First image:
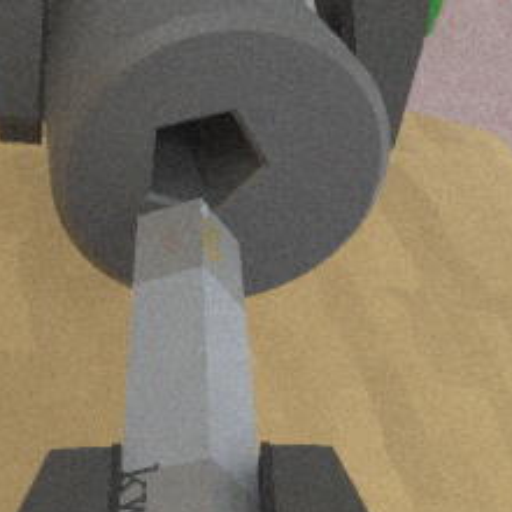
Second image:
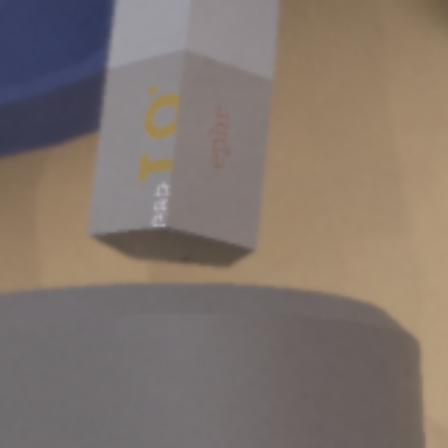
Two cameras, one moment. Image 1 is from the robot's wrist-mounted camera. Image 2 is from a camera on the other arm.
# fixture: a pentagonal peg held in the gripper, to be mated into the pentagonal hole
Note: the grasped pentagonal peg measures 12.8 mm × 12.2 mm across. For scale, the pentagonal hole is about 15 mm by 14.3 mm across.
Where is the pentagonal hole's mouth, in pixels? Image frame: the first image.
(204, 165)
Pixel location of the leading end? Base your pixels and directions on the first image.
(183, 242)
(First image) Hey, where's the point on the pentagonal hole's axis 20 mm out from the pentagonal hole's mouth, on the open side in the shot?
(239, 254)
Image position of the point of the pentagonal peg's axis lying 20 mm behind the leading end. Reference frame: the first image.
(184, 346)
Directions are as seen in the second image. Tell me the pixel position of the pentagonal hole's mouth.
(145, 330)
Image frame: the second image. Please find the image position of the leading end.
(173, 248)
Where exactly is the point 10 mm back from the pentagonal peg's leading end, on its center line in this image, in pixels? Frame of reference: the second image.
(186, 129)
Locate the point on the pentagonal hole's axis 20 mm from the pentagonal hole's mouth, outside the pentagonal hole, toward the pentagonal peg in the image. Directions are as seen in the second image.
(128, 66)
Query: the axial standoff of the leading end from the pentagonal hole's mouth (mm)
7.4 mm
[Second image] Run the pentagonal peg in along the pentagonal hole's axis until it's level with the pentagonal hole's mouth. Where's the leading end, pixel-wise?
(179, 341)
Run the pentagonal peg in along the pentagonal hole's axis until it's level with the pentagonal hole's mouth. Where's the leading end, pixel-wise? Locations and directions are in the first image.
(174, 210)
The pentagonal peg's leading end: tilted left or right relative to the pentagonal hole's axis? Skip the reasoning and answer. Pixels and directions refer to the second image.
Left
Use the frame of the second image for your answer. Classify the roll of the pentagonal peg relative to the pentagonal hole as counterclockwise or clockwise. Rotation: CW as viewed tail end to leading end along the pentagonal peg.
Counterclockwise
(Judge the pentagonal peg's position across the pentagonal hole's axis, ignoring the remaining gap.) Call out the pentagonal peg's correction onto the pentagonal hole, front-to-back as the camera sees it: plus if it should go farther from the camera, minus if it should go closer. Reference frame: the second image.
-7.3 mm
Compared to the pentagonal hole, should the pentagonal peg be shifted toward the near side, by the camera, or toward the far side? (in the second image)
Toward the near side, 7.3 mm.
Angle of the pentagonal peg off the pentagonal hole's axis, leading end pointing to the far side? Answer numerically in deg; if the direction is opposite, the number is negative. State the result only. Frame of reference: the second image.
-1
